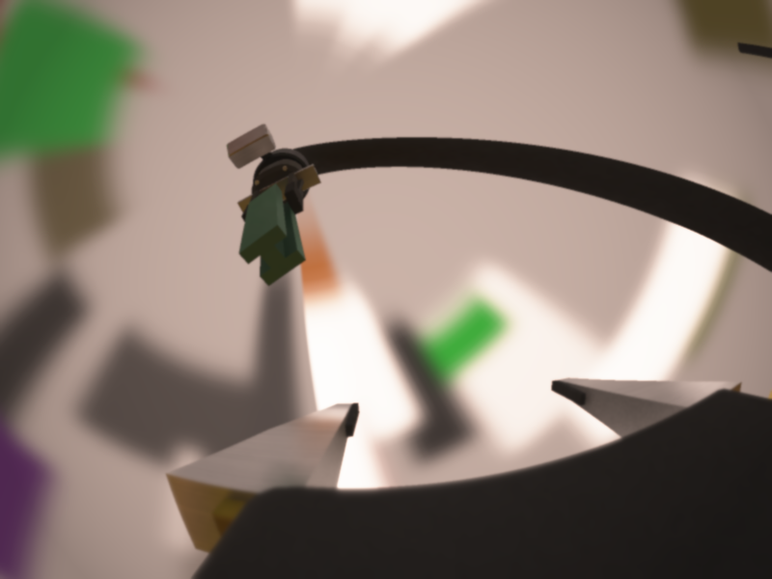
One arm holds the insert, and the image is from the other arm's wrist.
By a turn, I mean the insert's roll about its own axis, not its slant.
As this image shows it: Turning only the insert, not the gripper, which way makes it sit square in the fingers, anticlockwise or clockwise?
Clockwise
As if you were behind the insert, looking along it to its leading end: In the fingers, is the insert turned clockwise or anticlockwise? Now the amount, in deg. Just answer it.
Clockwise, 8°
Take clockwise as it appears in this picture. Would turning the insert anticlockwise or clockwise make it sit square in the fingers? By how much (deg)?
Clockwise, 8°
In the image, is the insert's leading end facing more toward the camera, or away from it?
Toward
